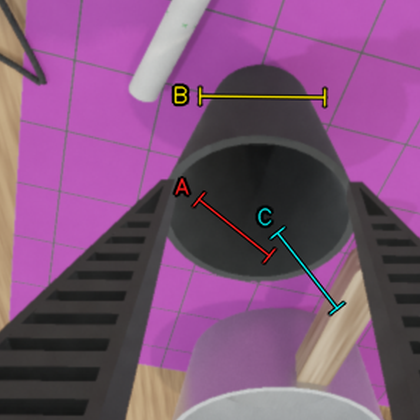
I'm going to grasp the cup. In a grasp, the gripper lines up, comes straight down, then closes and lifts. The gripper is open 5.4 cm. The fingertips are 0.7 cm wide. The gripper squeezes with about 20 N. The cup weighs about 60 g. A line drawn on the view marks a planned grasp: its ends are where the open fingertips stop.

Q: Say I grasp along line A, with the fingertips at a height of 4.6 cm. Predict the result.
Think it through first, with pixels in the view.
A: Open fingertips: (199, 199) and (269, 255)
Way in: a finger hits the cup at (180, 252).
Answer: A finger hits the cup on the way in.
